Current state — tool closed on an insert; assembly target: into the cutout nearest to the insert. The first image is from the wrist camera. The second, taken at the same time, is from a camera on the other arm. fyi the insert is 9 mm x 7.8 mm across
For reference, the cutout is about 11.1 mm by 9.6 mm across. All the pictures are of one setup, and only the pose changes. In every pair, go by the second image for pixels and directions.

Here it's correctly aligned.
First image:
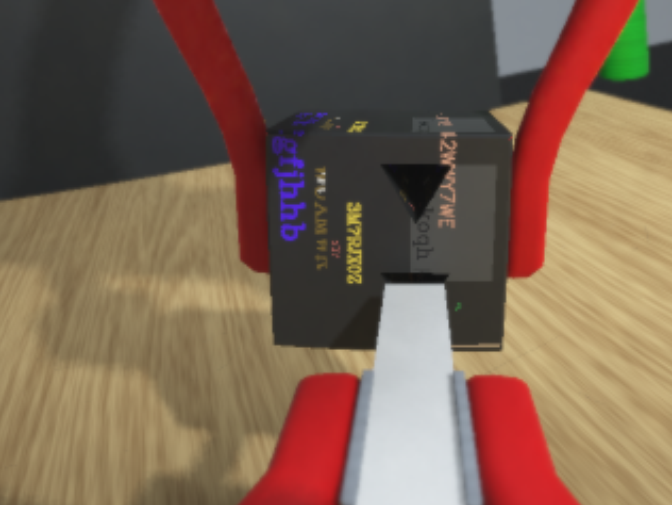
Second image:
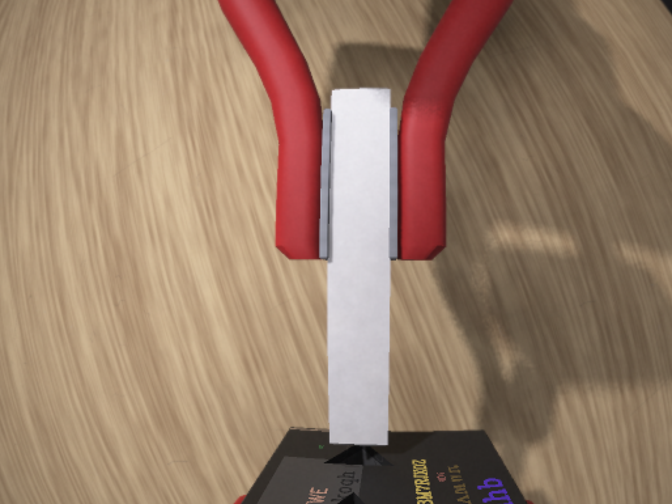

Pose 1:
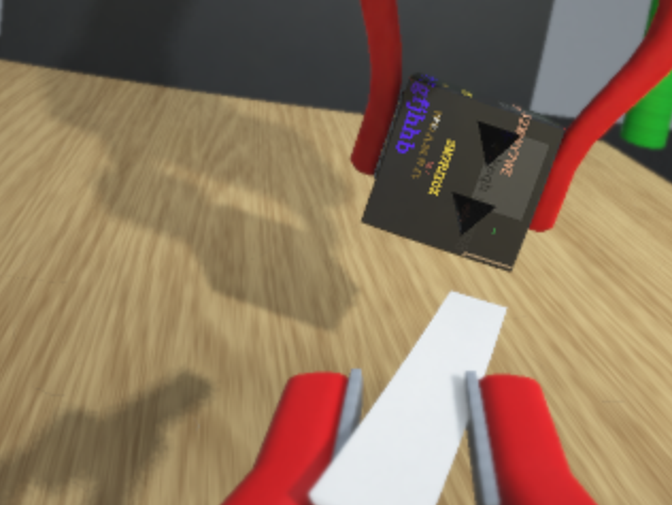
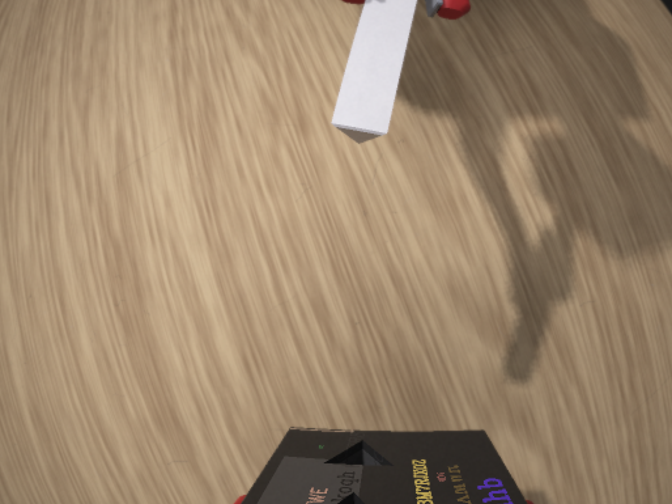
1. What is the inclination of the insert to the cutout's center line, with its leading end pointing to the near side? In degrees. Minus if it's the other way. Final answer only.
-0.7

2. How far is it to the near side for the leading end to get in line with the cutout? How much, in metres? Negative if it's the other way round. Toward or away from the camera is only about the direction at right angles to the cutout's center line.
0.003
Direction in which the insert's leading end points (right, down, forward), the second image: [-0.20, 0.98, 0.07]
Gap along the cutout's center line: 0.052 m

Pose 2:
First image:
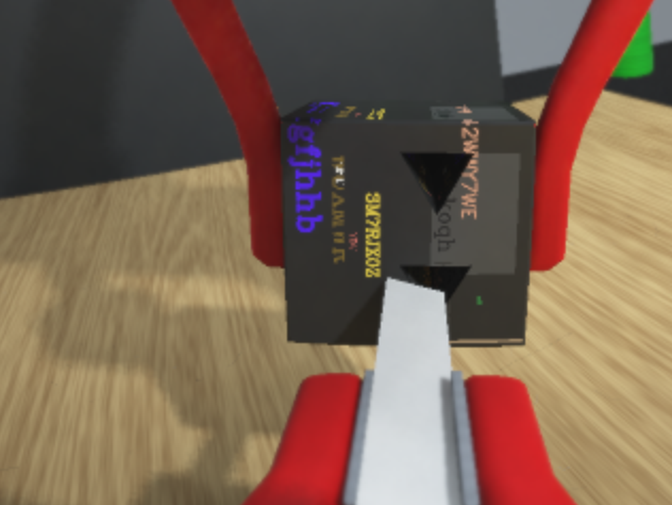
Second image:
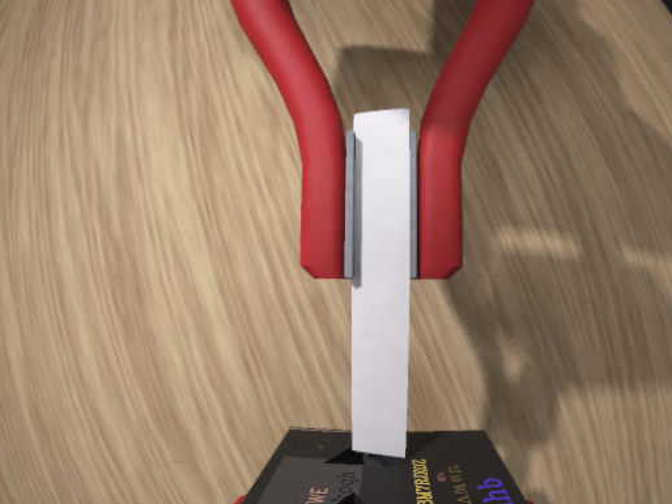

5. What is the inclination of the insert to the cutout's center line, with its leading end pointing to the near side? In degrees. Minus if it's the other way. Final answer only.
0.0

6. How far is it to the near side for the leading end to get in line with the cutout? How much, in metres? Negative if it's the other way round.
0.002
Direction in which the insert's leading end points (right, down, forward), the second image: [-0.01, 1.00, 0.06]
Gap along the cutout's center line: 0.000 m

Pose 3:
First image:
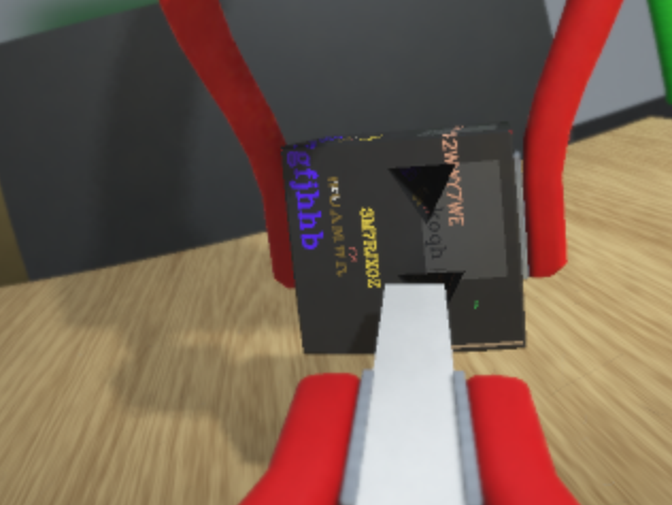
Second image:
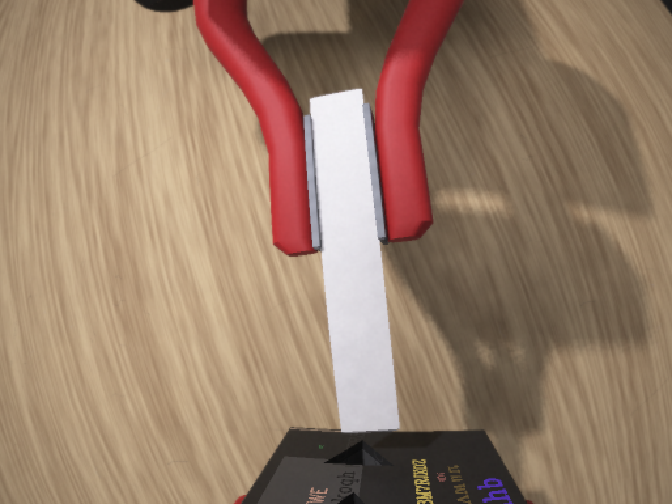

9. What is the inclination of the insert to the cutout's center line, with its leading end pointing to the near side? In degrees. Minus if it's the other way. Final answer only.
6.2

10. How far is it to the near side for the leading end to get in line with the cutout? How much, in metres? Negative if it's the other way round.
-0.001
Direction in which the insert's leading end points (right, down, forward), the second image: [0.11, 0.99, -0.04]
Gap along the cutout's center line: 0.005 m
